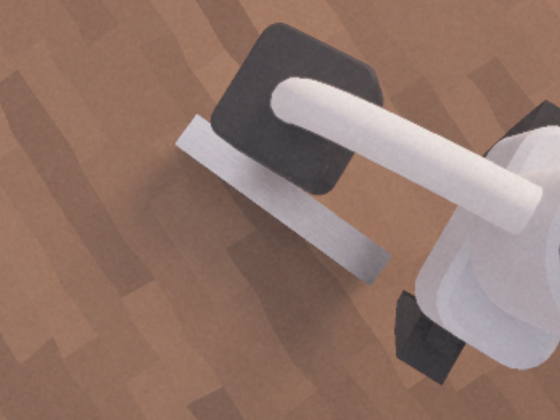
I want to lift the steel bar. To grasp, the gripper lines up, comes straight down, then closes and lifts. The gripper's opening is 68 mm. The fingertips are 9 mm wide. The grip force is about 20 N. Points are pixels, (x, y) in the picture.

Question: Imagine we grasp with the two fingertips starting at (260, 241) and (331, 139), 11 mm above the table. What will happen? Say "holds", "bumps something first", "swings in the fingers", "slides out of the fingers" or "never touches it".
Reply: holds
